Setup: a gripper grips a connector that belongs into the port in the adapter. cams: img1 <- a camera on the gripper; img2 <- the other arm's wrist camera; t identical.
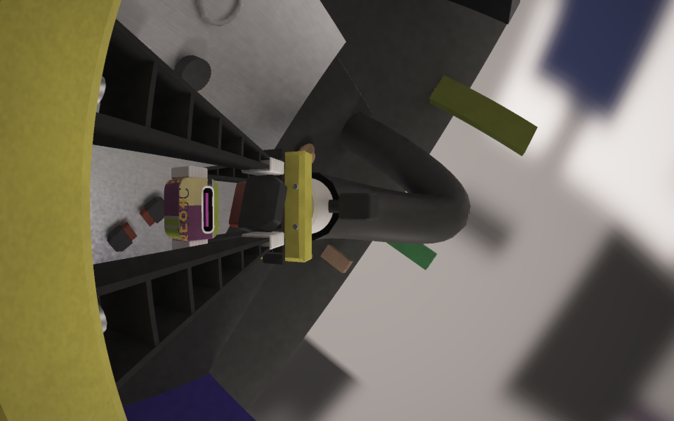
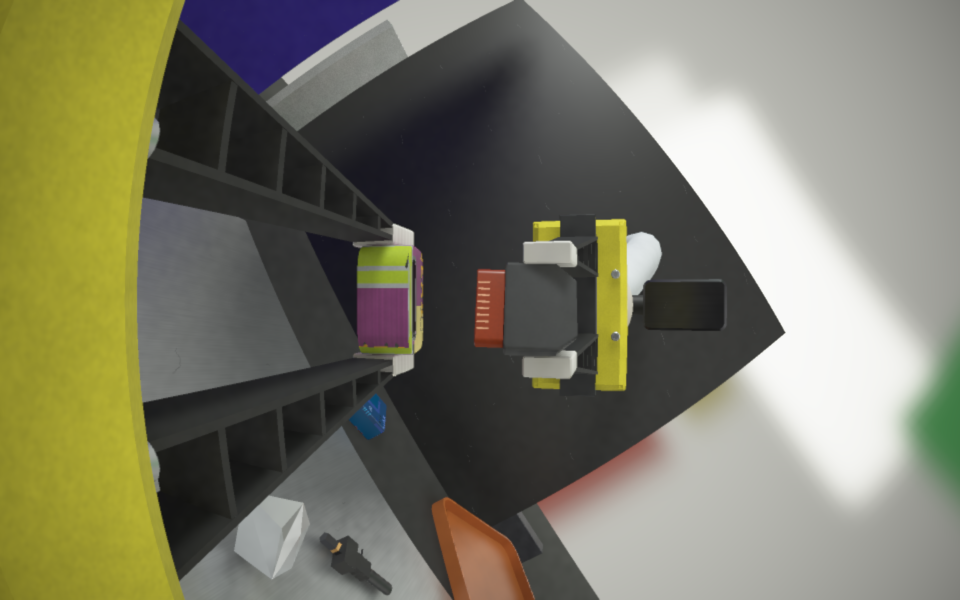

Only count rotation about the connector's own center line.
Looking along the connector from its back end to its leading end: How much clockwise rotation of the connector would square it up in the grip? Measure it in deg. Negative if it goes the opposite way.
-17.9
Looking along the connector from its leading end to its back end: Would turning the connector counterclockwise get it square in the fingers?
no
